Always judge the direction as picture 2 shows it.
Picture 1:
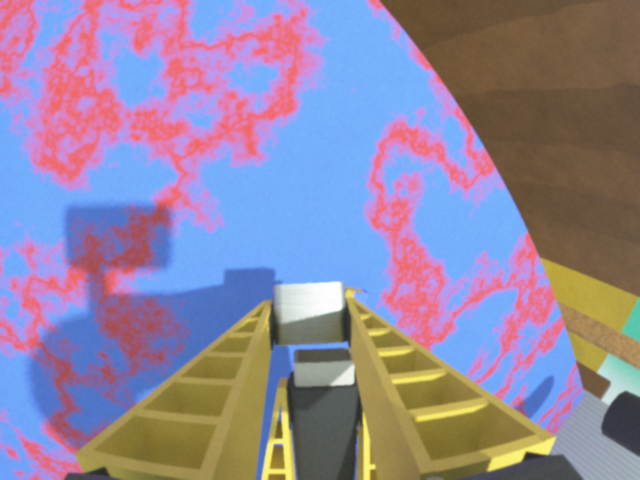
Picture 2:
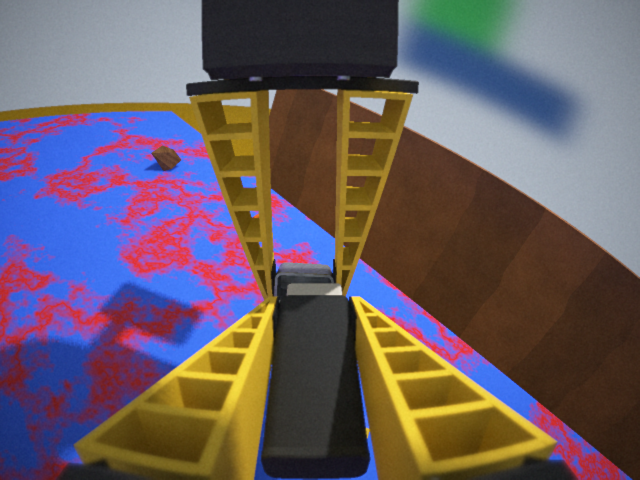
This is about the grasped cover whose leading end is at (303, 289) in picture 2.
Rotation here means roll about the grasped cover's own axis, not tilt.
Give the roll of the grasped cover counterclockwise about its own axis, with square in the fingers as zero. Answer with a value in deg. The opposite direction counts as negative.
-3
